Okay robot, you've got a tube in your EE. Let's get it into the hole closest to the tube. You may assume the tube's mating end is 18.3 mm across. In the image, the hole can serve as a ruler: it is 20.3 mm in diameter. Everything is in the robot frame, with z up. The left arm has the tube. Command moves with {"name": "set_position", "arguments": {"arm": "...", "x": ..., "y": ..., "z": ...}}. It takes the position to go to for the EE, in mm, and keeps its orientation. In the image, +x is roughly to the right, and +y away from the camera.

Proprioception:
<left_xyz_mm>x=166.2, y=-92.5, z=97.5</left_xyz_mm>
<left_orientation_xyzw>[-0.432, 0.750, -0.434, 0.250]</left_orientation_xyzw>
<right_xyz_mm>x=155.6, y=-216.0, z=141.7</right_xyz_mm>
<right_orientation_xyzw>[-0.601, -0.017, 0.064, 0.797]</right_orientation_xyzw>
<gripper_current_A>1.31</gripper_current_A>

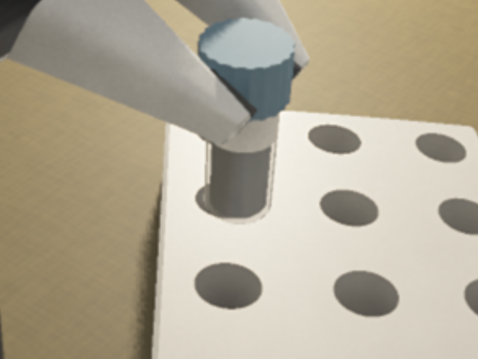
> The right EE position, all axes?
x=155.6, y=-216.0, z=141.7
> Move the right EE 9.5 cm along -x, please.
{"name": "set_position", "arguments": {"arm": "right", "x": 60.6, "y": -216.0, "z": 141.7}}
